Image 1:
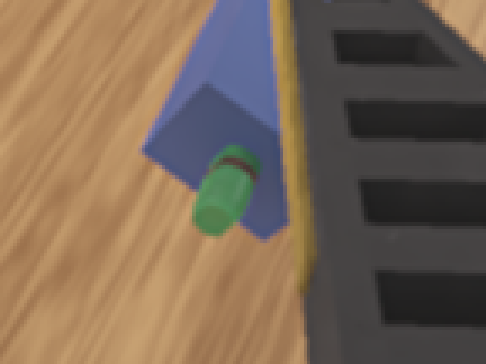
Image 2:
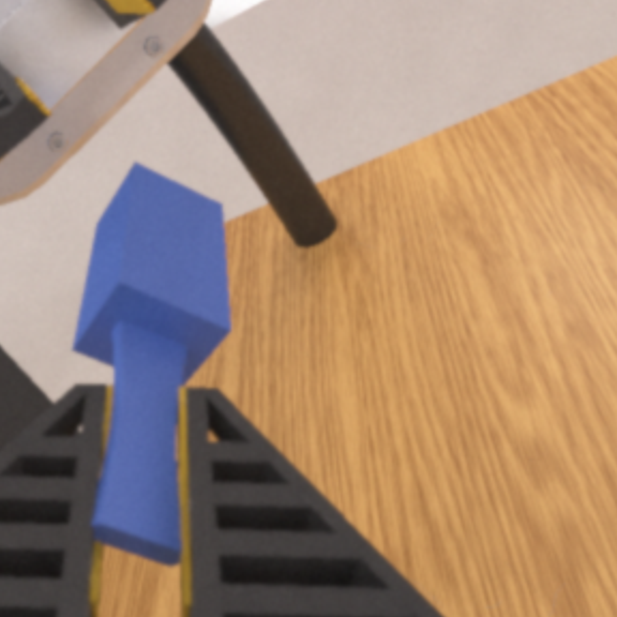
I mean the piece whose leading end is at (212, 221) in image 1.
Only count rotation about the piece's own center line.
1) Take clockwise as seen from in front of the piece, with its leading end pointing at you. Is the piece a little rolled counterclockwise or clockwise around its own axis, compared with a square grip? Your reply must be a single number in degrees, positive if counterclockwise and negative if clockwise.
27

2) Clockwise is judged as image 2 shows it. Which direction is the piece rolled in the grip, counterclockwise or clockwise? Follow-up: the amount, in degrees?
clockwise, 27°

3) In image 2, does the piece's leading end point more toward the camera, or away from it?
away

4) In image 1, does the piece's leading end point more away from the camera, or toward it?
toward

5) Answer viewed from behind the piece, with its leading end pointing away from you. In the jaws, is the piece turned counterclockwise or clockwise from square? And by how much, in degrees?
clockwise, 27°

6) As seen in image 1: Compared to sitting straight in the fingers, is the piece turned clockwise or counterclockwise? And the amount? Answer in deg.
counterclockwise, 27°
